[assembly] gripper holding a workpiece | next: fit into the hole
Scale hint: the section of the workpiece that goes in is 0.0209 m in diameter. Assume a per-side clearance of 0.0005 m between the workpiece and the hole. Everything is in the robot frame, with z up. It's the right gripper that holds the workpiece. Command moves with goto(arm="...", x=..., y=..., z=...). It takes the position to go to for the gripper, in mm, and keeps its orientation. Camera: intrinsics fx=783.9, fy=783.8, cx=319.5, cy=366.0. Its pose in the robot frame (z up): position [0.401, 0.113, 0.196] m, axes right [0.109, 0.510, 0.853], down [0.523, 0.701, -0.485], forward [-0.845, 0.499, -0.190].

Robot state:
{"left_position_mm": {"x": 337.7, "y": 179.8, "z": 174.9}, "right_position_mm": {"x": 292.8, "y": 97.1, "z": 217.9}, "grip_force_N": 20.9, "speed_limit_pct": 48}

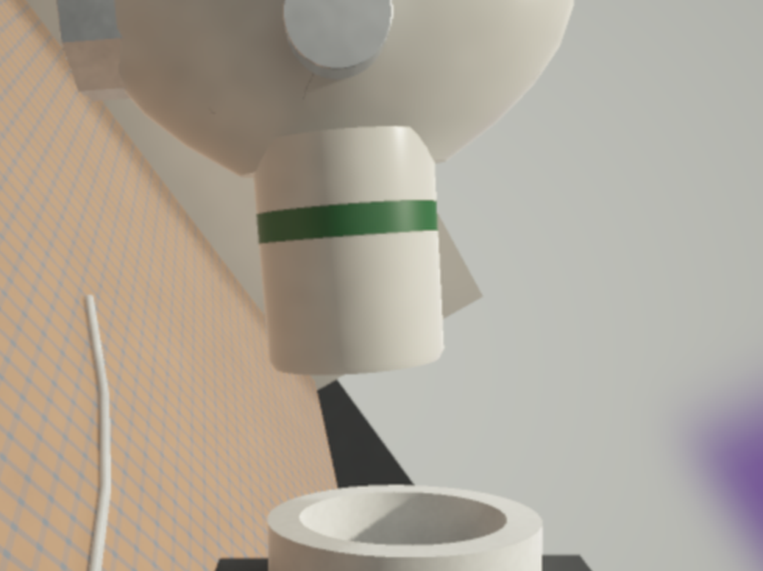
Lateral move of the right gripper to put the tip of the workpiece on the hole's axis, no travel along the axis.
goto(arm="right", x=303.3, y=94.1, z=223.3)
